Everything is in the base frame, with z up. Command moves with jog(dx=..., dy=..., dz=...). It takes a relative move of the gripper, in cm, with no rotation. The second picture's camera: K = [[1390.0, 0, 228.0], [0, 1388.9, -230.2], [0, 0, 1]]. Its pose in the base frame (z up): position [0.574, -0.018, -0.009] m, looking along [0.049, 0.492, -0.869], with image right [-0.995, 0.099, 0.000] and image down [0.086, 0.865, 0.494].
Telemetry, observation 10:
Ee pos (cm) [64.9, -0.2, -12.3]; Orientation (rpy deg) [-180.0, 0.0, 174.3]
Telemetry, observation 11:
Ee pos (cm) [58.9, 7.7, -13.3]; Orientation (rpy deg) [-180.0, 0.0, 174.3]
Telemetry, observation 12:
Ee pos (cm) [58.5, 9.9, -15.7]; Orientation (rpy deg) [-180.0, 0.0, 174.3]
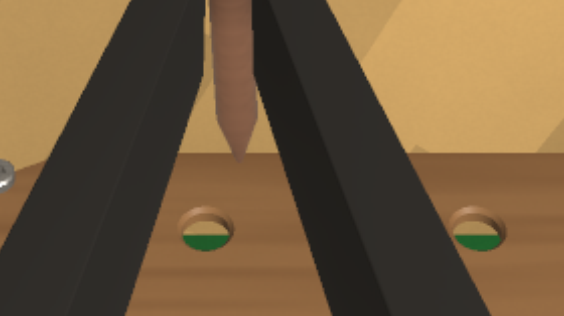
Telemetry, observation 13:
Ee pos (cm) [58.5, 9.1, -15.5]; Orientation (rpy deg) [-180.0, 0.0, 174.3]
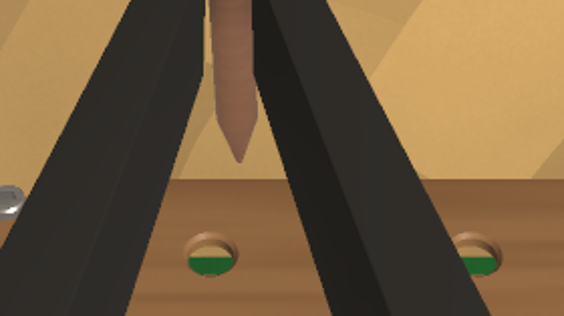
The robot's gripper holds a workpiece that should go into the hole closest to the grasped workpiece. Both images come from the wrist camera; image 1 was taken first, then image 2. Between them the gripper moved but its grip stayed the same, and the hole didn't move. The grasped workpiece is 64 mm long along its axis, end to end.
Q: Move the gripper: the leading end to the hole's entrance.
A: jog(dx=0.6, dy=2.0, dz=-0.1)
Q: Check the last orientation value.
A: [-180.0, 0.0, 174.3]
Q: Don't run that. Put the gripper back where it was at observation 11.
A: jog(dx=0.4, dy=-1.4, dz=2.2)
